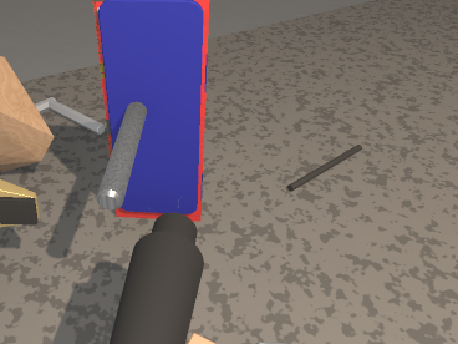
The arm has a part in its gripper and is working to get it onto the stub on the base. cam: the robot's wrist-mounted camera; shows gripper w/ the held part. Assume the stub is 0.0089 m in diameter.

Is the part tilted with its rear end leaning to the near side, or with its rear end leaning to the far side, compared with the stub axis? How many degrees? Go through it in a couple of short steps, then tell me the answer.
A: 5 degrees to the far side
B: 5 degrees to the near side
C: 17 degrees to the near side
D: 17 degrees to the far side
Leading end at (175,229)
30 mm back along its center line: (157,300)
If it were straight, that would be at (166,308)
The difference has a component of 5.6 px to the near side
At about 2.27 px/mm, that's 5.6 / 2.27 = 2.5 mm
Its rear end leans asin(2.5 / 30) = 5° that way, so its leading end points to the far side
Final answer: B
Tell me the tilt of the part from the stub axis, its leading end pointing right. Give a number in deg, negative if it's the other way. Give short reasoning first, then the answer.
Leading end at (175,229)
30 mm back along its center line: (157,300)
If it were straight, that would be at (166,308)
The difference has a component of 10.8 px left
At about 3.65 px/mm, that's 10.8 / 3.65 = 3.0 mm
Its rear end leans asin(3.0 / 30) = 6° that way, so its leading end points right
Final answer: 6
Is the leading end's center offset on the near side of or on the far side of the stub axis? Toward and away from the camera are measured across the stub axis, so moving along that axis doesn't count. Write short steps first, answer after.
Leading end at (175,229), stub at (108,203)
Gap along the axis ≈ 1.1 mm
Pushed straight on, it lands at (175,227)
Its miss has a component of 10.9 px to the far side
Scale that way ≈ 2.2 px/mm
Offset = 10.9 / 2.2 = 5.0 mm
Final answer: Far side
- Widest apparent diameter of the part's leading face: 44 px
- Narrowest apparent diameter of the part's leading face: 34 px
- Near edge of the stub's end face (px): (109,196)
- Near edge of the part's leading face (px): (179,212)
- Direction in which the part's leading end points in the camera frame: [0.17, -0.47, 0.87]
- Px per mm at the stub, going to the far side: 2.3
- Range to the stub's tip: 14.5 cm
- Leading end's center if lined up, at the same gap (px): (108,205)
